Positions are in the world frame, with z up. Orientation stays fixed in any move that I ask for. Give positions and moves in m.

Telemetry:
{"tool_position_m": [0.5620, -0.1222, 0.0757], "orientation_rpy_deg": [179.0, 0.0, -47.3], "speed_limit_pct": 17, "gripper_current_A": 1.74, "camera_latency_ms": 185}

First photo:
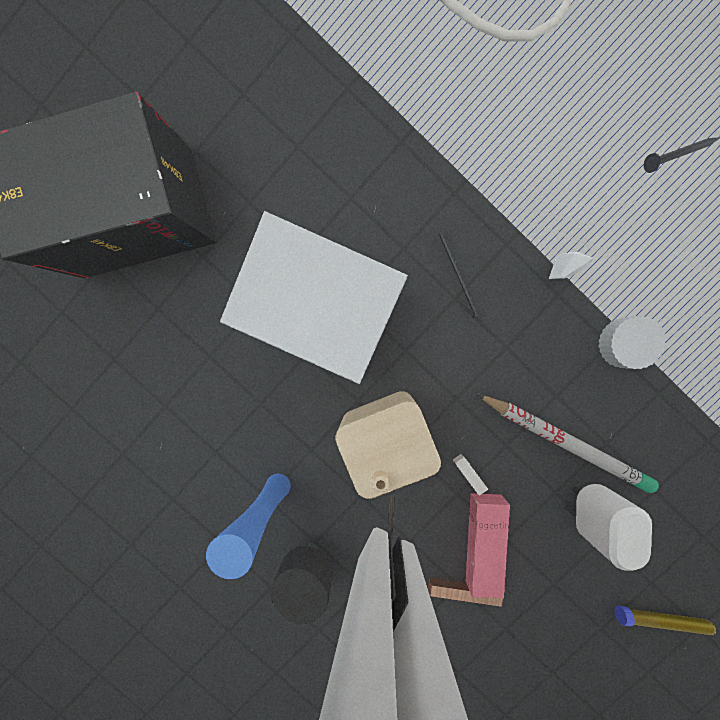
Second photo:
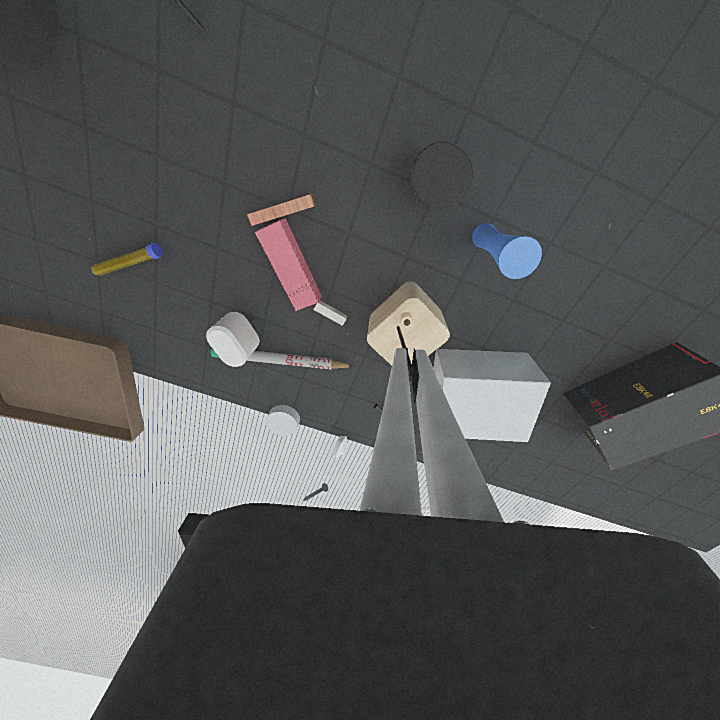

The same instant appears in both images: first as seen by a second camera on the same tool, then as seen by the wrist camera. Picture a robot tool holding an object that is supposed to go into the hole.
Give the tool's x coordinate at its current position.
0.5620 m
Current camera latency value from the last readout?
185 ms
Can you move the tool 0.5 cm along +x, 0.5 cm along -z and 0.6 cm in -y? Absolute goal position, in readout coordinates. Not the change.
[0.5670, -0.1282, 0.0707]
